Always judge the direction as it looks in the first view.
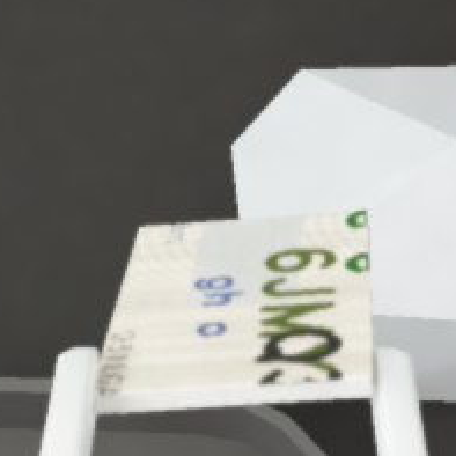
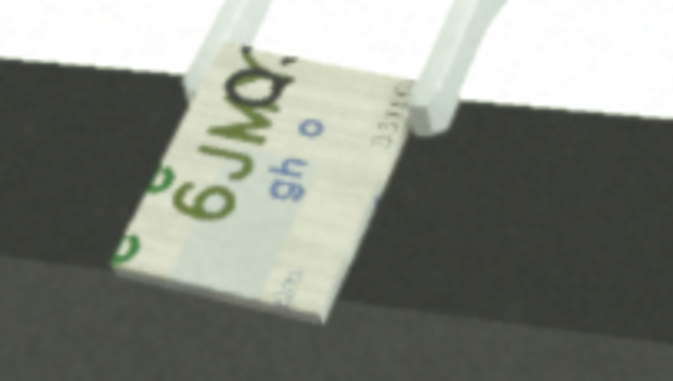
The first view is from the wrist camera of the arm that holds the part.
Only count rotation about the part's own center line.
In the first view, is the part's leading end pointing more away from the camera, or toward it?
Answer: away
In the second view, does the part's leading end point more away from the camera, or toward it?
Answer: toward
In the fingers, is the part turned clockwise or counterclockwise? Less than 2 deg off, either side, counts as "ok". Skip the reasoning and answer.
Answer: counterclockwise
